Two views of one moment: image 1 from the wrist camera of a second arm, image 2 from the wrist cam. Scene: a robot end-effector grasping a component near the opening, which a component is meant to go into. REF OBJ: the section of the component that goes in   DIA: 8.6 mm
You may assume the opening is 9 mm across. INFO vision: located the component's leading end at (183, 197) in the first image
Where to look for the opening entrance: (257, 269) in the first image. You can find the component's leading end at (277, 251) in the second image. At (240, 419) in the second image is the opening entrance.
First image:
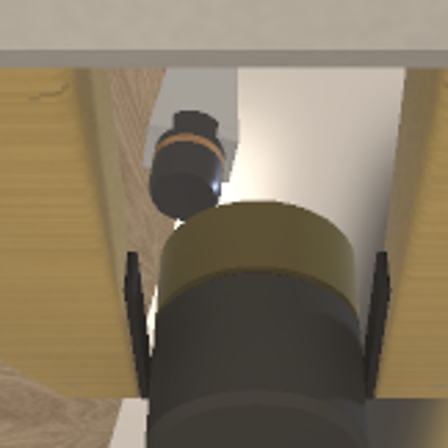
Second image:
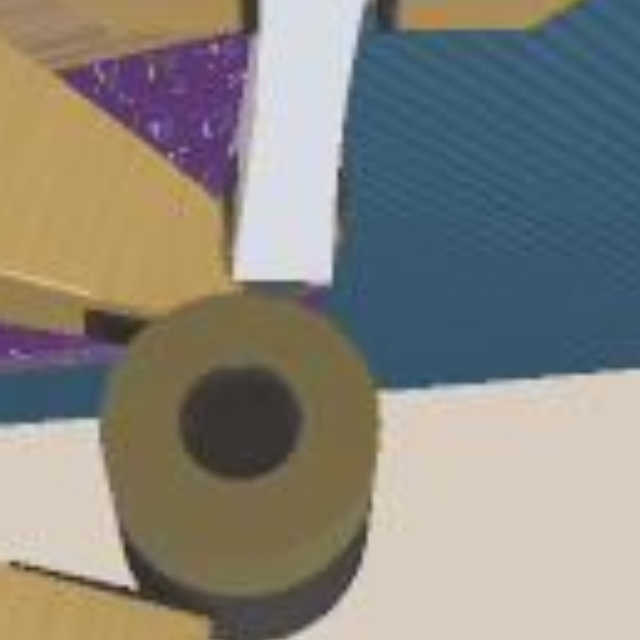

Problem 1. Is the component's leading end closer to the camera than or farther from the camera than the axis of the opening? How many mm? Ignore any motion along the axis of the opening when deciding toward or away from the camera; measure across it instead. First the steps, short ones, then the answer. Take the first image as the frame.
The first image: tip at (183, 197), opening at (257, 269)
The second image: tip at (277, 251), opening at (240, 419)
Let g be the gap along the axis, d the offset away from the first image's camera, and s the offset to the right in the first image
s ≈ -8.7 mm
In the first image it looks 8.4 mm out along the axis: 0.76 g - 0.65 d - 0.03 s = 8.4
In the second image it looks 3.3 mm across the axis (right is positive): 0.98 d - 0.21 s = 3.3
Solving: g = 12.0 mm, d = 1.5 mm
Answer: farther, 1.5 mm
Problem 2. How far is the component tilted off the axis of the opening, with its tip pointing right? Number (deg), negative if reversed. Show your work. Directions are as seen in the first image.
Tip at (183, 197)
20 mm back along its center line: (198, 93)
If it were straight, that would be at (190, 86)
The difference has a component of 8.2 px right
At about 7.74 px/mm, that's 8.2 / 7.74 = 1.1 mm
Its rear end leans asin(1.1 / 20) = 3° that way, so its tip points left
Answer: -3
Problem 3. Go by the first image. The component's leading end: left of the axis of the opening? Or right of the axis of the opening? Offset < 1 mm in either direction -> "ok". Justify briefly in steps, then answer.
Tip at (183, 197), opening at (257, 269)
Gap along the axis ≈ 11.9 mm
Pushed straight in, it lands at (178, 275)
Its miss has a component of 79.2 px left
Scale that way ≈ 9.11 px/mm
Offset = 79.2 / 9.11 = 8.7 mm
Answer: left
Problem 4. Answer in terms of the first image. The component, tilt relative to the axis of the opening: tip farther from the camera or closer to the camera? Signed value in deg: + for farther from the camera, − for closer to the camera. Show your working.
Tip at (183, 197)
20 mm back along its center line: (198, 93)
If it were straight, that would be at (190, 86)
The difference has a component of 6.3 px farther from the camera
At about 6.13 px/mm, that's 6.3 / 6.13 = 1.0 mm
Its rear end leans asin(1.0 / 20) = 3° that way, so its tip points closer to the camera
Answer: -3
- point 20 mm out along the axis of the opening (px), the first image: (258, 143)
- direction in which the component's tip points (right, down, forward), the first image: [-0.05, 0.77, -0.64]
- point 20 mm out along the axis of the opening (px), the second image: (235, 309)
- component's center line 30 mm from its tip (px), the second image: (299, 55)
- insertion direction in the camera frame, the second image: [0.00, 0.58, 0.82]
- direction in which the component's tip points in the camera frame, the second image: [-0.05, 0.53, 0.85]
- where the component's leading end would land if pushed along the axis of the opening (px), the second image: (277, 318)
